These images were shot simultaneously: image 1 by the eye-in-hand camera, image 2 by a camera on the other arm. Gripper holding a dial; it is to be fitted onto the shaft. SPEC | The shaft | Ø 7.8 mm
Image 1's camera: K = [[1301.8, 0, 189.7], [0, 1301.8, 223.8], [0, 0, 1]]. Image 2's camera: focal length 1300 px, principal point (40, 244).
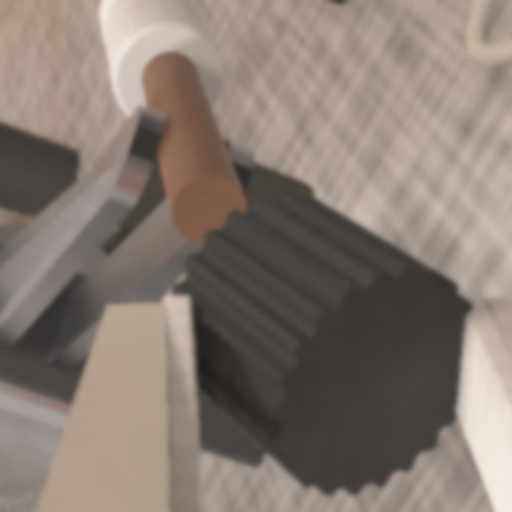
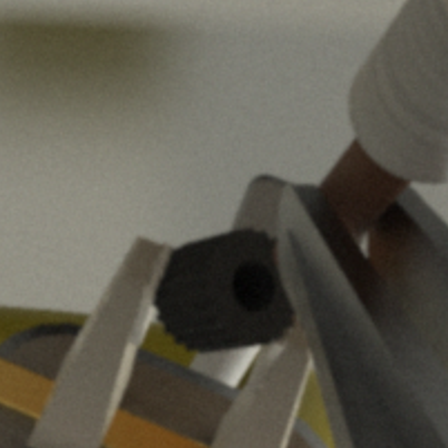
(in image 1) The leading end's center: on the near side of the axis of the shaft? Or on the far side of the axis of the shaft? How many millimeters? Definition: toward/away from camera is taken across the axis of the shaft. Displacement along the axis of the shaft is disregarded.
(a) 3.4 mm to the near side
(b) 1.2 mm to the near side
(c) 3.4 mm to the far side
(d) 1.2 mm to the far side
a
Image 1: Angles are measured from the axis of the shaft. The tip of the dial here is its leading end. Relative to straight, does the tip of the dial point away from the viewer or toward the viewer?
toward
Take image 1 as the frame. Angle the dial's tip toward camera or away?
away
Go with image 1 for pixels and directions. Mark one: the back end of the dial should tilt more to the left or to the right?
left
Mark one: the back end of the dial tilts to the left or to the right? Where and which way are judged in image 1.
right
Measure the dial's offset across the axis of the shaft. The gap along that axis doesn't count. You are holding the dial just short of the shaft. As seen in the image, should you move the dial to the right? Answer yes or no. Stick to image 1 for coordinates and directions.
No
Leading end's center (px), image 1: (265, 298)
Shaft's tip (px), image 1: (209, 210)
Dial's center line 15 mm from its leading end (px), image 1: (376, 382)
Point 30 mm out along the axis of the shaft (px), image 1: (251, 354)
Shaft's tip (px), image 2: (301, 255)
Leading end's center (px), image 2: (253, 286)
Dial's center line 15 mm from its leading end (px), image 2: (200, 297)
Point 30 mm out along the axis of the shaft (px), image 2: (250, 316)
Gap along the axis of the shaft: 28.0 mm
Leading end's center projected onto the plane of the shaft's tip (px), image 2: (302, 225)
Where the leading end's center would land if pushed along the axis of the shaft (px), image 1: (222, 173)
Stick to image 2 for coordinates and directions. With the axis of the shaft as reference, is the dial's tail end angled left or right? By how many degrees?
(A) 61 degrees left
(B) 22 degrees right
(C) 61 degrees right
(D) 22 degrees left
D
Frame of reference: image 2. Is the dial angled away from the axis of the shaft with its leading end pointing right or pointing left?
Right
